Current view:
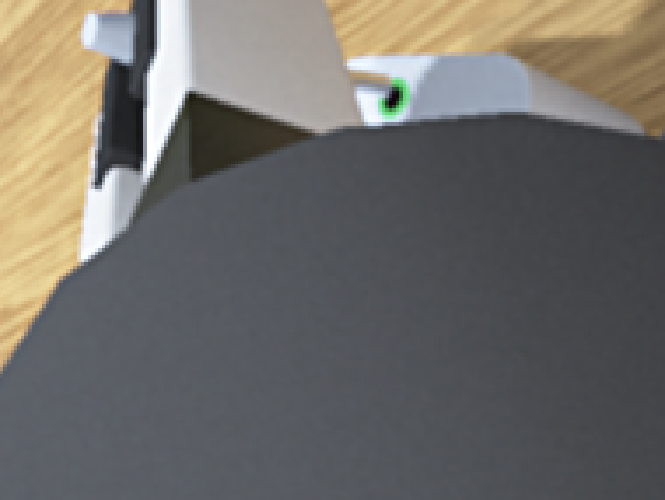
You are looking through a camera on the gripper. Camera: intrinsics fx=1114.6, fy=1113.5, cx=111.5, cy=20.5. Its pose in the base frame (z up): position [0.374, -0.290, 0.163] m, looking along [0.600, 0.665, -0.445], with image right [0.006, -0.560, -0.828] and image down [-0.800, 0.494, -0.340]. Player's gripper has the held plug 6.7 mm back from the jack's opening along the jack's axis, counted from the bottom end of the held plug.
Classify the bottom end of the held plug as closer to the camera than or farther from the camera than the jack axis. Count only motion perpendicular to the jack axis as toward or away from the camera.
Closer

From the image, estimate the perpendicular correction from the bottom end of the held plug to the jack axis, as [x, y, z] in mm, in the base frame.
[2.6, 4.8, 0.0]

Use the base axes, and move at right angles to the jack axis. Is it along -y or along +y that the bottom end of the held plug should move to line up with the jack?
+y

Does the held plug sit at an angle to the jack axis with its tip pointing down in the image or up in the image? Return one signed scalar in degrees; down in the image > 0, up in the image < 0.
-11

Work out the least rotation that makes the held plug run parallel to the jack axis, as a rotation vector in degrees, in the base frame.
[11, 5, 0]

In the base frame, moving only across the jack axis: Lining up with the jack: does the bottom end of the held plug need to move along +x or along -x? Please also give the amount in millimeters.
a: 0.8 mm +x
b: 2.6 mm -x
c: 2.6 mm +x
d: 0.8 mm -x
c

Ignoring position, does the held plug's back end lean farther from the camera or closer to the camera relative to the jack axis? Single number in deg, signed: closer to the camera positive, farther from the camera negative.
-4

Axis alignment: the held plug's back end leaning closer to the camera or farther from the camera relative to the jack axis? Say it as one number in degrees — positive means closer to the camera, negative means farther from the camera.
-4

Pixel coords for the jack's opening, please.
(393, 98)

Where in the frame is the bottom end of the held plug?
(387, 86)

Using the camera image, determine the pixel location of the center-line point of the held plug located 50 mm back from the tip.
(119, 35)

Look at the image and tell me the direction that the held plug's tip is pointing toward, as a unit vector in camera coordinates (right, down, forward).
[0.91, 0.18, 0.36]

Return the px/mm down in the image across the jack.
5.7

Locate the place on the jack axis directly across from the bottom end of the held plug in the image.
(365, 86)

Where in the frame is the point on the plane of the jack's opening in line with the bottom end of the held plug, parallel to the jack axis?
(415, 98)
